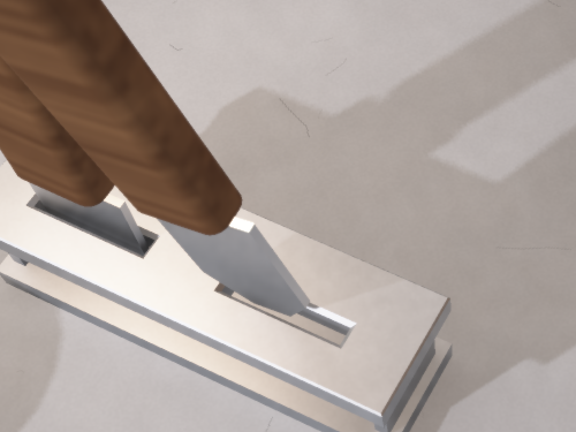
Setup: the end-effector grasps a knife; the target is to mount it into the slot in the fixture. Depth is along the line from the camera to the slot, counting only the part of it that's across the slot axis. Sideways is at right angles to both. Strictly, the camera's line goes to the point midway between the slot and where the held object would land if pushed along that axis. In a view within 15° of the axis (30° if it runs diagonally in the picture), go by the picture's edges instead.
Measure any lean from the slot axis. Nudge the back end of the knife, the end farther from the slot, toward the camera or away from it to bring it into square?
Toward the camera
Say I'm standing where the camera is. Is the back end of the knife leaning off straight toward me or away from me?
Away
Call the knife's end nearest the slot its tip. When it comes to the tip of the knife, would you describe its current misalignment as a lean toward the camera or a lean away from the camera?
Toward
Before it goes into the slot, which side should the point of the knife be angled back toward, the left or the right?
It should be angled back toward the left.
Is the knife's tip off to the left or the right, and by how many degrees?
The right, 12°
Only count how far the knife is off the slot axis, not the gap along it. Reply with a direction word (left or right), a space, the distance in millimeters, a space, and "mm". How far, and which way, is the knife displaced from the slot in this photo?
left 2.1 mm
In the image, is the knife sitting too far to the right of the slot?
No
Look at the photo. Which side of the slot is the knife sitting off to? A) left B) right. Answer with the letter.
A
